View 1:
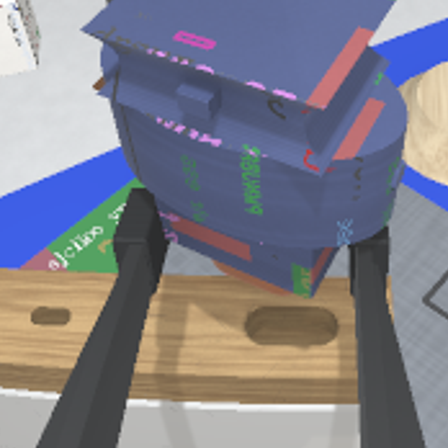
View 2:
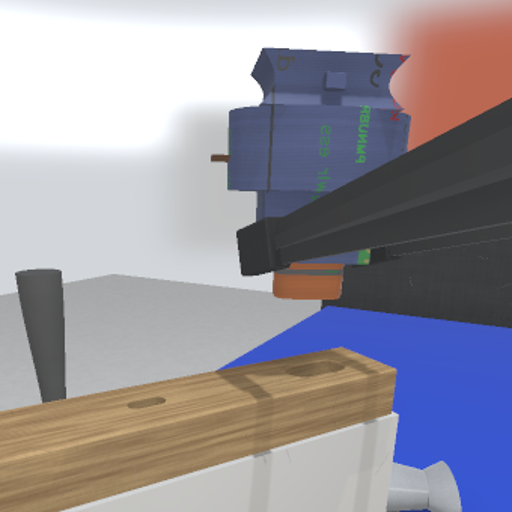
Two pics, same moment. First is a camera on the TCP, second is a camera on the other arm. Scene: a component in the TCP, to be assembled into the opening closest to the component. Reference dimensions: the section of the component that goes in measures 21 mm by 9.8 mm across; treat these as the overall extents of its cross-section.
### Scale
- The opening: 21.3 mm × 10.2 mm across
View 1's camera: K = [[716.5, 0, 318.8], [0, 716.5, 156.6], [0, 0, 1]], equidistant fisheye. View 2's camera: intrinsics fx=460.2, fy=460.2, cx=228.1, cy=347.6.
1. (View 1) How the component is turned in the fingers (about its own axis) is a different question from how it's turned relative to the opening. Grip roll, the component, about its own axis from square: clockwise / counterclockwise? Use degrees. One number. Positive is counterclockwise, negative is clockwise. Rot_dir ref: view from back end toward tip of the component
-24
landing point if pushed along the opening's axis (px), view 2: (301, 370)
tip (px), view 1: (259, 265)
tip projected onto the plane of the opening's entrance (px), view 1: (267, 324)
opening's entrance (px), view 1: (291, 324)
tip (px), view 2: (306, 296)
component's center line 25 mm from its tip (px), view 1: (252, 185)
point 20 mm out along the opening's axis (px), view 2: (319, 308)
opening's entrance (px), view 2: (315, 367)
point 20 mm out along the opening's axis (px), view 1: (287, 277)

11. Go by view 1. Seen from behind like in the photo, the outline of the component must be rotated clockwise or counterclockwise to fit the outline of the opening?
counterclockwise

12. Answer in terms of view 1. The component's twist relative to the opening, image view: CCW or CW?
CW
